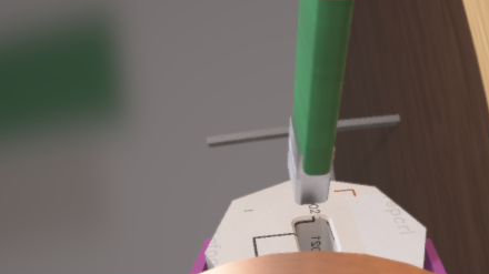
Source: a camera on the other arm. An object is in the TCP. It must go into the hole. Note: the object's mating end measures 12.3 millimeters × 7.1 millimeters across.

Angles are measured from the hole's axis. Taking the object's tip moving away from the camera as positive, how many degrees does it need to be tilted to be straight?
-15°

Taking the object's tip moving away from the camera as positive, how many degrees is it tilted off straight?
15°

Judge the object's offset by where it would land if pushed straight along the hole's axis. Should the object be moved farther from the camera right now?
No

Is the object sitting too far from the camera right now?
Yes

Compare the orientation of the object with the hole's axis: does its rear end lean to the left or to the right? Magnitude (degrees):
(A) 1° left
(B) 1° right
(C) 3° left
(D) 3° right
D

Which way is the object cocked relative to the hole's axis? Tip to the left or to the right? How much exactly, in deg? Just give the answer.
3° left
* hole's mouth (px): (315, 235)
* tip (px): (307, 182)
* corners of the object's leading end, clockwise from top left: (288, 163), (318, 161), (327, 202), (295, 205)
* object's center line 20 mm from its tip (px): (313, 114)
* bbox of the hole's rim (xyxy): [294, 216, 338, 256]
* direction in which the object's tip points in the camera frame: [-0.07, 0.55, 0.83]
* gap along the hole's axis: 13 mm
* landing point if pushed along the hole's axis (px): (306, 229)
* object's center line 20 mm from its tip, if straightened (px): (308, 98)
